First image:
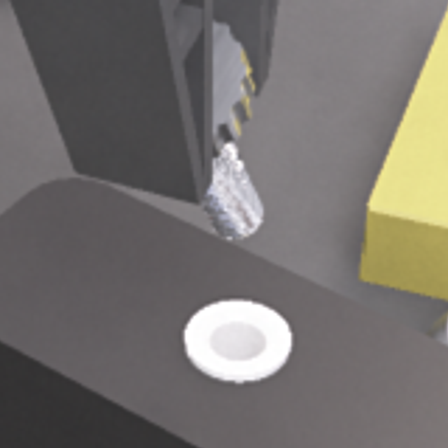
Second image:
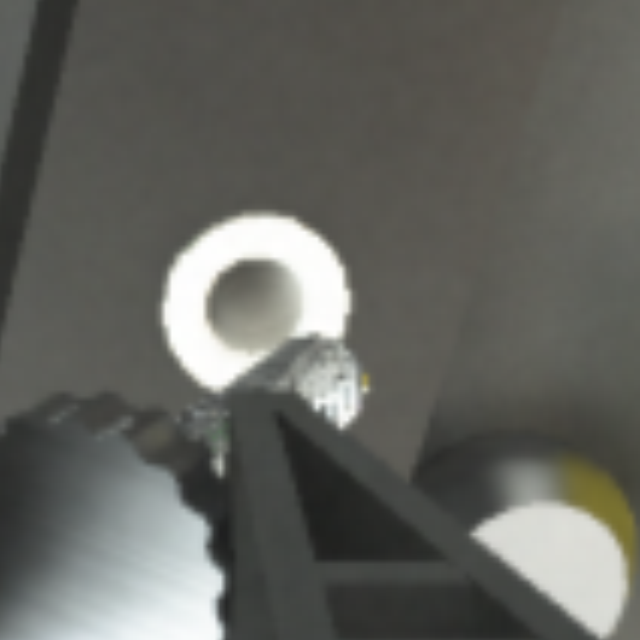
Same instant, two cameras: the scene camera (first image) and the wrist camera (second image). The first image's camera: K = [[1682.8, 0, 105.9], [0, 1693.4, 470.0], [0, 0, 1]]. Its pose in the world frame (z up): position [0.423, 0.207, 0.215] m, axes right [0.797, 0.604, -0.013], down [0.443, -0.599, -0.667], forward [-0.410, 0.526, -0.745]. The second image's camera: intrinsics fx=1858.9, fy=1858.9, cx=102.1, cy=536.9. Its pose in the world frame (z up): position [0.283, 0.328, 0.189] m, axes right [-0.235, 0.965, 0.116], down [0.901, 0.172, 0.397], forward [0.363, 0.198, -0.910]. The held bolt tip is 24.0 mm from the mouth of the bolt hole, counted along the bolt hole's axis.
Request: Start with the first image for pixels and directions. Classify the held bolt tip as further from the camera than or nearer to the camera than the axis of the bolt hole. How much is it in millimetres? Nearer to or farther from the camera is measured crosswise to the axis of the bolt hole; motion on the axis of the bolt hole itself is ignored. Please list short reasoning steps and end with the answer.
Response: The first image: tip at (237, 215), bolt hole at (238, 337)
The second image: tip at (317, 380), bolt hole at (257, 308)
Let g be the gap along the axis, d the offset away from the first image's camera, and s the offset to the right in the first image
s ≈ -1.3 mm
In the first image it looks 17.7 mm out along the axis: 0.72 g + 0.69 d = 17.7
In the second image it looks 0.8 mm across the axis (right is positive): 0.96 d - 0.27 s = 0.8
Solving: g = 24.1 mm, d = 0.5 mm
So: Further, 0.5 mm
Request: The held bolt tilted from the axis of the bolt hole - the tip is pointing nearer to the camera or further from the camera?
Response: Further
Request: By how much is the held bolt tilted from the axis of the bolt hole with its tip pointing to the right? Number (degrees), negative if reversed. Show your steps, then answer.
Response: Tip at (237, 215)
10 mm back along its center line: (223, 189)
If it were straight, that would be at (240, 160)
The difference has a component of 14.4 px to the left
At about 7.06 px/mm, that's 14.4 / 7.06 = 2.0 mm
Its back end leans asin(2.0 / 10) = 12° that way, so its tip points to the right
So: 12
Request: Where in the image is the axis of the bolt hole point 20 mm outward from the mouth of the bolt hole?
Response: (244, 238)
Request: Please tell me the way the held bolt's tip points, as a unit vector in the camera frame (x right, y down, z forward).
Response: [0.26, 0.22, 0.94]
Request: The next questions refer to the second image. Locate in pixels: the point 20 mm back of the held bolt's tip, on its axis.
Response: (224, 454)
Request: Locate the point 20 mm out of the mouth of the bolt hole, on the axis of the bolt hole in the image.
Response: (305, 380)
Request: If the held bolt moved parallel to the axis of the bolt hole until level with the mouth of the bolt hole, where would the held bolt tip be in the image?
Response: (258, 294)
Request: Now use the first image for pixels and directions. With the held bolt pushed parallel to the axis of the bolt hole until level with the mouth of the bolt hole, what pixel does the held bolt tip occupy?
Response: (230, 334)
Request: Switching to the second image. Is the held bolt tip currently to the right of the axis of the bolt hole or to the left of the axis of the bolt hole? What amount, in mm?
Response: Right, 0.1 mm
